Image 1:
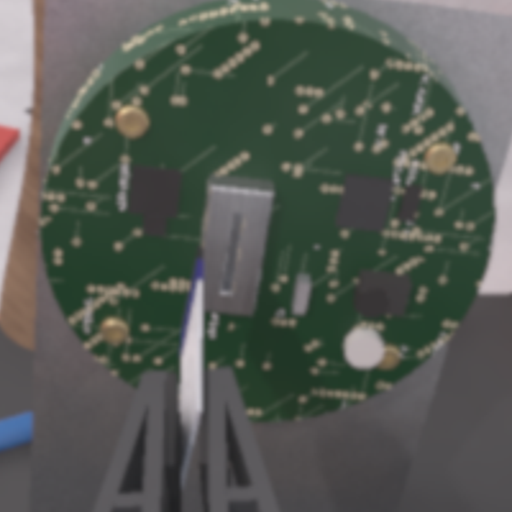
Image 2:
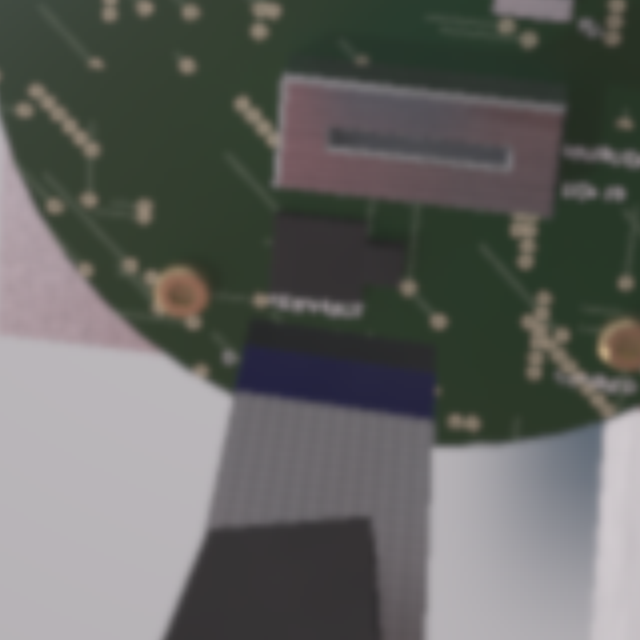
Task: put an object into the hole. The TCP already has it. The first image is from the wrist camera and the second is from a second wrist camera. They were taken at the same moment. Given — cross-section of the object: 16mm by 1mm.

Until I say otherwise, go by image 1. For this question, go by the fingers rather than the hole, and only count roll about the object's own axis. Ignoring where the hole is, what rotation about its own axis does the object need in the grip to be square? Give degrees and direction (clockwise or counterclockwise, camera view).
14° counterclockwise
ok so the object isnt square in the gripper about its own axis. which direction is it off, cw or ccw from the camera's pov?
cw
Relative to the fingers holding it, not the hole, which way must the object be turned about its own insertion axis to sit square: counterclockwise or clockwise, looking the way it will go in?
Counterclockwise
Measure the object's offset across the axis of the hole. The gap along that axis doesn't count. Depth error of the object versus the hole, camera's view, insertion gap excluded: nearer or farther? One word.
nearer
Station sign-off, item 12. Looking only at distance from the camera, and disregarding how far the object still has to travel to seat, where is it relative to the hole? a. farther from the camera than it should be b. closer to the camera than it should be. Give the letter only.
b
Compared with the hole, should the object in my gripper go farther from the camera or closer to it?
It should go farther from the camera.
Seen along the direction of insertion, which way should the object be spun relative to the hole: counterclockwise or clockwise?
It should be spun counterclockwise.
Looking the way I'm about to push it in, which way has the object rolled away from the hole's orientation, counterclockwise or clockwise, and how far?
Clockwise, 3°.
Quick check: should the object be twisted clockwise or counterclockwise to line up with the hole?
counterclockwise
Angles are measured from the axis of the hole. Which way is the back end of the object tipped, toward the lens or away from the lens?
Away from the lens
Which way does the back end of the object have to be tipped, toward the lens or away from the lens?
Toward the lens
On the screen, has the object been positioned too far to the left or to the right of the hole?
It has been positioned too far to the left.
